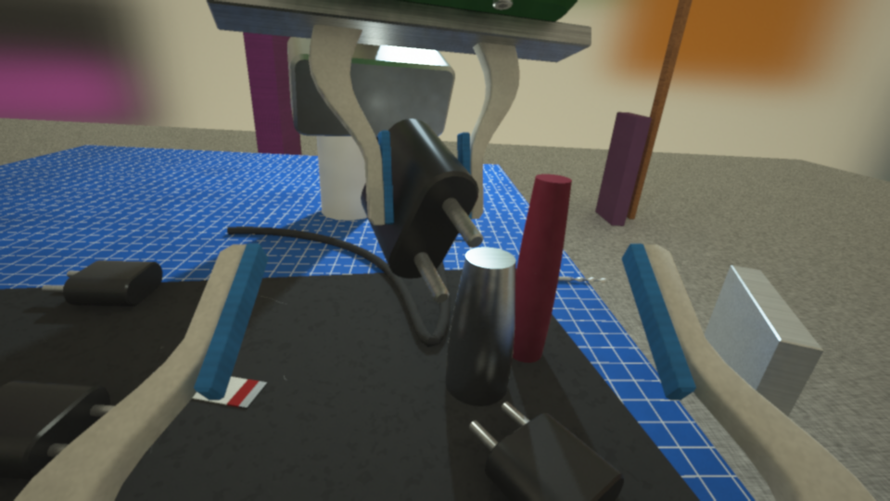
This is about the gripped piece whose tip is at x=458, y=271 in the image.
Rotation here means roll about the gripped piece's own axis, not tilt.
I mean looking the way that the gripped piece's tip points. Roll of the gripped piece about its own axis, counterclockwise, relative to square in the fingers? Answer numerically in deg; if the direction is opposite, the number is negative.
18
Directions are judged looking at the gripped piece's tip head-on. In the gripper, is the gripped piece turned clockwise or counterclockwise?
Clockwise
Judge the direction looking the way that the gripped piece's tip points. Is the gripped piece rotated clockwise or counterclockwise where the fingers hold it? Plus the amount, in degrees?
Counterclockwise, 18°
